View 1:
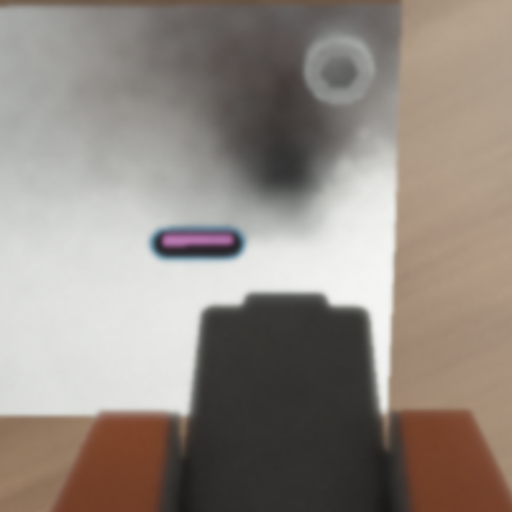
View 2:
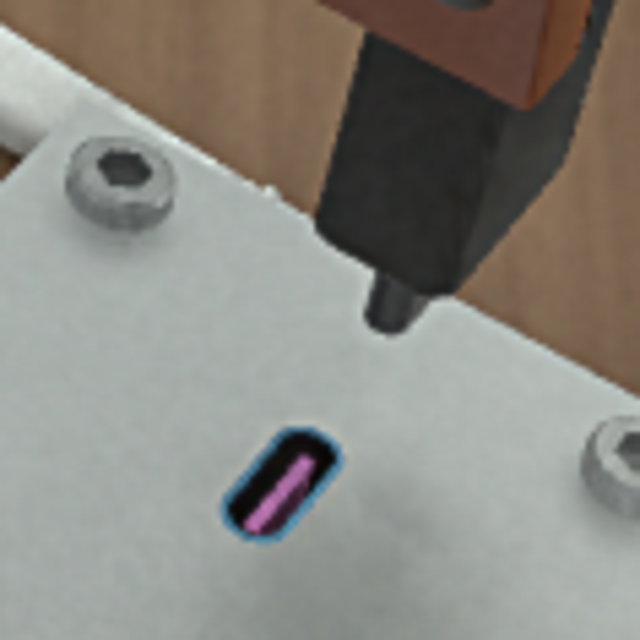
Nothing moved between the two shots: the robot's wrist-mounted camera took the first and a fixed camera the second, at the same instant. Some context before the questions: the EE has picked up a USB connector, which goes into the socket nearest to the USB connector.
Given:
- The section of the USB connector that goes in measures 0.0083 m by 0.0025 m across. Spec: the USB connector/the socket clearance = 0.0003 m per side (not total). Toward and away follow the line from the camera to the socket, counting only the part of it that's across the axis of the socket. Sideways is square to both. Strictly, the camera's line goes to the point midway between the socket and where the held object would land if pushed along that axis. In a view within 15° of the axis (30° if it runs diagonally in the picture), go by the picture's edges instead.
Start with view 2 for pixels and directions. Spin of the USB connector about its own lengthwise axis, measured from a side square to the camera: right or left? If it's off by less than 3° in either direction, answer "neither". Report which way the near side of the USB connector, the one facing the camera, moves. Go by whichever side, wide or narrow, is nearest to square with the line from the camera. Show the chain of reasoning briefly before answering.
Across its tip, its midline runs from x=390, y=281 to x=431, y=303
Square to the camera, that would run from x=388, y=285 to x=434, y=299
So it's rolled about 17° left
So: Left
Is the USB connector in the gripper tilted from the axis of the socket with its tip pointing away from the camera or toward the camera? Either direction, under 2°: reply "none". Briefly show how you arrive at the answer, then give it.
Tip at x=411, y=292
10 mm back along its center line: x=449, y=158
If it were straight, that would be at x=450, y=158
The difference has a component of 0.5 px toward the camera
At about 12.65 px/mm, that's 0.5 / 12.65 = 0.0 mm
Its back end leans asin(0.0 / 10) = 0° that way
So: none
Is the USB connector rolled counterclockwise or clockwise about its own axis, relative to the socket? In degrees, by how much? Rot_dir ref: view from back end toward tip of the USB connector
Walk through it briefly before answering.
Across its tip, its midline runs from x=390, y=281 to x=431, y=303
Matched to the socket, that would run from x=390, y=281 to x=432, y=303
So it's rolled about 0°
So: 0°
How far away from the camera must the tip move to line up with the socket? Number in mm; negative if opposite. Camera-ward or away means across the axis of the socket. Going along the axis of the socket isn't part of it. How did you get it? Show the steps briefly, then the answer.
View 2: tip at x=411, y=292, socket at x=281, y=484
View 1: tip at x=285, y=301, socket at x=197, y=244
Let g be the gap along the axis, d the offset away from view 2's camera, and s the offset to the right in view 2
s ≈ 3.7 mm
In view 2 it looks 11.8 mm out along the axis: 0.7 g + 0.71 d - 0.01 s = 11.8
In view 1 it looks 8.7 mm across the axis (right is positive): 0.9 d + 0.43 s = 8.7
Solving: g = 8.9 mm, d = 7.9 mm
So: -7.9
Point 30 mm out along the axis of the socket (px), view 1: x=176, y=420
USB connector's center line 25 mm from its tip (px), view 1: x=284, y=464
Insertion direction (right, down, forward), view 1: [0.00, -0.55, 0.84]
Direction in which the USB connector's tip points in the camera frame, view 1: [0.00, -0.55, 0.84]
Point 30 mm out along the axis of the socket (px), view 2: x=395, y=77
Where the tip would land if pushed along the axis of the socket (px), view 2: x=377, y=407
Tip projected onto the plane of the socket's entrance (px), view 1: x=285, y=255
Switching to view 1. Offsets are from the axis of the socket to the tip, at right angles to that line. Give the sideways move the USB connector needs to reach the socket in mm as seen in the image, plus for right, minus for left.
-8.7 mm
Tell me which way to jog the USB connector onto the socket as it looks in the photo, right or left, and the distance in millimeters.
Left, 8.7 millimeters
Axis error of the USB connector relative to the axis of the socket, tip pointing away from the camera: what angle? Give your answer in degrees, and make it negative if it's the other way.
0
